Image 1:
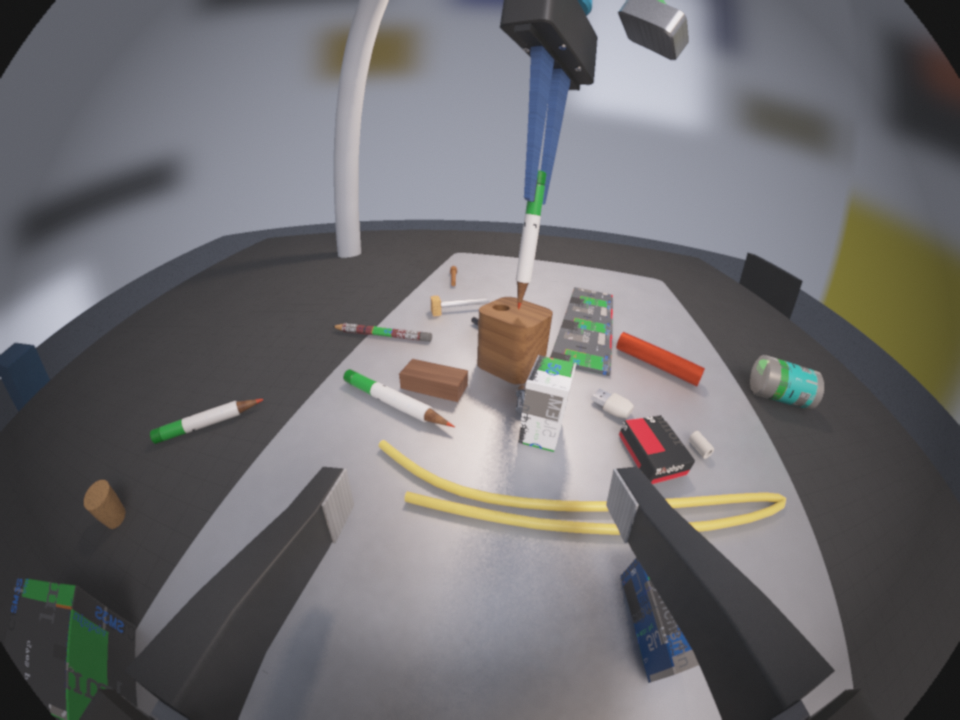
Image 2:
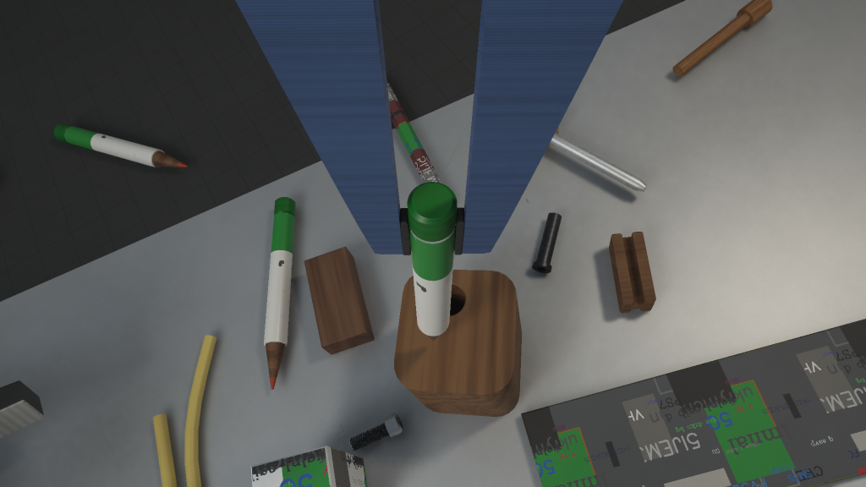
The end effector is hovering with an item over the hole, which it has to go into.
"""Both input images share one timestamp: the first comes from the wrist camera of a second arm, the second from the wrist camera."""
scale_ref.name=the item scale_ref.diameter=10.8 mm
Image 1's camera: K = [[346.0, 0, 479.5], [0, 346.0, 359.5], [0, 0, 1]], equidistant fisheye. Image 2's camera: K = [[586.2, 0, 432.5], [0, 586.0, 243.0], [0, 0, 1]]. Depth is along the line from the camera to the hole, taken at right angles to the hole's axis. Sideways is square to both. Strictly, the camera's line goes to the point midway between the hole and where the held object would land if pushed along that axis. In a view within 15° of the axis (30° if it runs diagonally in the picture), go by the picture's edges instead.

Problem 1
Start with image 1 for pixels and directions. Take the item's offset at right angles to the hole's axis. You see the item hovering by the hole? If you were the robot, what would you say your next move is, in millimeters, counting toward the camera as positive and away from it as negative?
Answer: -12.2 mm

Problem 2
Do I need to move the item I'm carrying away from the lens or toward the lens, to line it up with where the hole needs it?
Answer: I need to move it away from the lens.

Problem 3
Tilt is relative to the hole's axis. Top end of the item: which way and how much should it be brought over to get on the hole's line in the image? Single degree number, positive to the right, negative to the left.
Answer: -4°

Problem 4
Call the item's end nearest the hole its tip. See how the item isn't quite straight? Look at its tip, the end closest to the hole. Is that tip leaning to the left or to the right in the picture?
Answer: Left

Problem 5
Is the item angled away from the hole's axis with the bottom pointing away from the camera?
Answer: no

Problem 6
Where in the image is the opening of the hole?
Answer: [501, 307]

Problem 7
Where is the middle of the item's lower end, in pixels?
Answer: [518, 309]

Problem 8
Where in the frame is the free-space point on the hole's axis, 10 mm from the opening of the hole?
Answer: [502, 295]

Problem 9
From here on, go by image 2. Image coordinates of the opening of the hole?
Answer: [448, 299]

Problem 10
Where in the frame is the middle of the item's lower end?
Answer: [433, 339]

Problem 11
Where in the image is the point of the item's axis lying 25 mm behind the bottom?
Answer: [433, 316]

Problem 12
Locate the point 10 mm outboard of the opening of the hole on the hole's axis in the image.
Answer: [444, 290]

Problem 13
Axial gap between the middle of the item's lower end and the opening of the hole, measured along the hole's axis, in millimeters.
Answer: 5.0 mm

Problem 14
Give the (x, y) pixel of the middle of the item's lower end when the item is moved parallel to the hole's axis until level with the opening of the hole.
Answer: [435, 343]

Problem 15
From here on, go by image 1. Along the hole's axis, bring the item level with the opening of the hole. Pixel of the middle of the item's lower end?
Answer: [517, 315]
